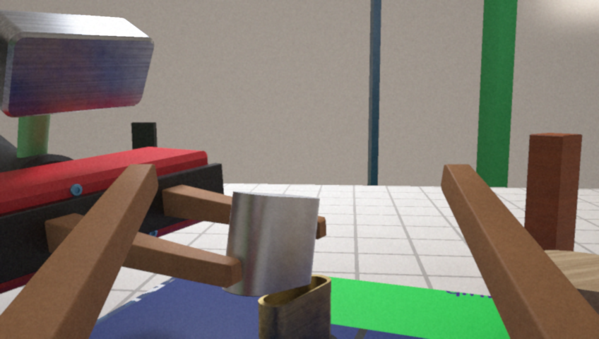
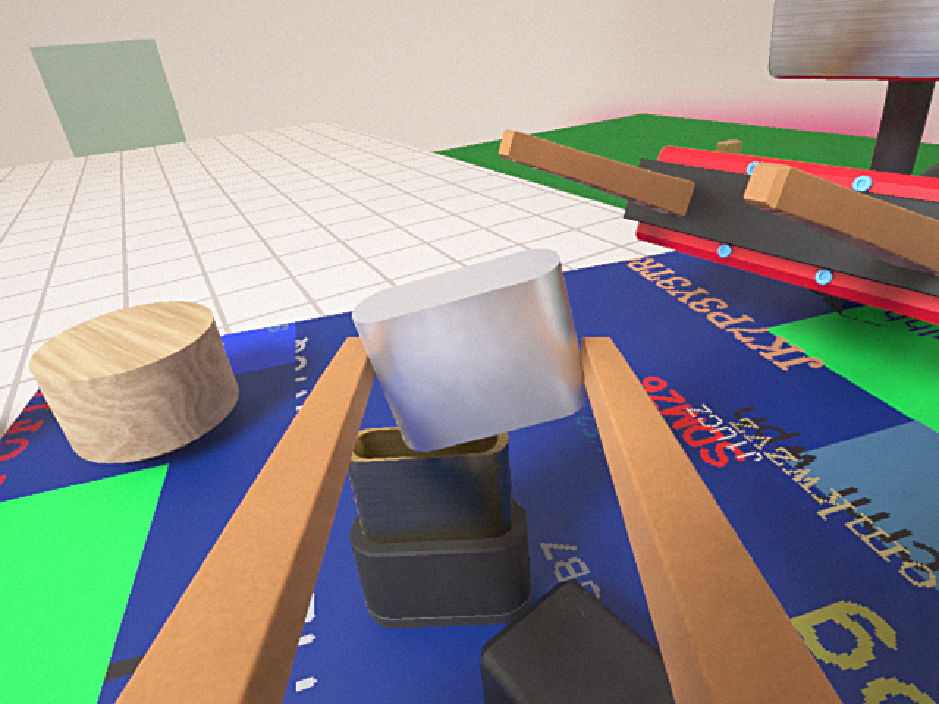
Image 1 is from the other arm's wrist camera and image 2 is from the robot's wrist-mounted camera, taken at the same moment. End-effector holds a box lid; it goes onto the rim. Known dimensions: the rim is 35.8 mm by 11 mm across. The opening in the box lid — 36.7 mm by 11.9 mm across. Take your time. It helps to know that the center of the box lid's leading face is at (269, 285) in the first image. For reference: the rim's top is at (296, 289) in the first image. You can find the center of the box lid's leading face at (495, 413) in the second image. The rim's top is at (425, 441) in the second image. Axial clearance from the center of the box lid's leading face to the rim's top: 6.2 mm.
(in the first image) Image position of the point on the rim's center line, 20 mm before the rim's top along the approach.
(296, 235)

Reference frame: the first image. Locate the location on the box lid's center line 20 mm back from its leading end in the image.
(276, 225)

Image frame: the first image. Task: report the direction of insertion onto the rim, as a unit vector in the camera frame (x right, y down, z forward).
[0.00, 0.99, 0.13]

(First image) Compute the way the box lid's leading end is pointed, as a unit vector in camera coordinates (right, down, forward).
[-0.11, 0.99, -0.02]

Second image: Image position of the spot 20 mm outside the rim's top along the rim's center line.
(413, 362)

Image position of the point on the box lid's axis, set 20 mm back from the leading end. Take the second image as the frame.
(469, 332)

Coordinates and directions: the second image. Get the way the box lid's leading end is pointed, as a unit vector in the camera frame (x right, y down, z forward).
[0.26, 0.84, 0.47]

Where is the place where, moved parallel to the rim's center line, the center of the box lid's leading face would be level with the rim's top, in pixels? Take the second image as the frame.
(496, 436)

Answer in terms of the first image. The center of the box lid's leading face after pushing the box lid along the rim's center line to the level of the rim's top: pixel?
(269, 303)

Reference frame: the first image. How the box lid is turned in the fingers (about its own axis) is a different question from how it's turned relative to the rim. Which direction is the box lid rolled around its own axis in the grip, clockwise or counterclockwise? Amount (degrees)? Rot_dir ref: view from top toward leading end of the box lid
Counterclockwise, 4 degrees

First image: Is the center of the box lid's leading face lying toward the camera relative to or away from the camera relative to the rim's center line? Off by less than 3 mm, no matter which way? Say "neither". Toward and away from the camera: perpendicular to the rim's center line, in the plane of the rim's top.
Toward

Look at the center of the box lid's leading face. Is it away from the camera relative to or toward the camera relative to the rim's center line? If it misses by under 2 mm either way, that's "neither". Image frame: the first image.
Toward

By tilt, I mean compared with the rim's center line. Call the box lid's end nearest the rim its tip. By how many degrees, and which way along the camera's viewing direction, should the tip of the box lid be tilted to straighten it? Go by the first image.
8° away from the camera

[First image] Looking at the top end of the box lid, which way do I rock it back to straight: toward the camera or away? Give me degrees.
Toward the camera, 8°

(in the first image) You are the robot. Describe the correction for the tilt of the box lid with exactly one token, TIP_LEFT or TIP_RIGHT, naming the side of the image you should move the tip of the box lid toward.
TIP_RIGHT

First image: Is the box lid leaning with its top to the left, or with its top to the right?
Top to the right

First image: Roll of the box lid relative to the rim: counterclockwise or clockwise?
Counterclockwise
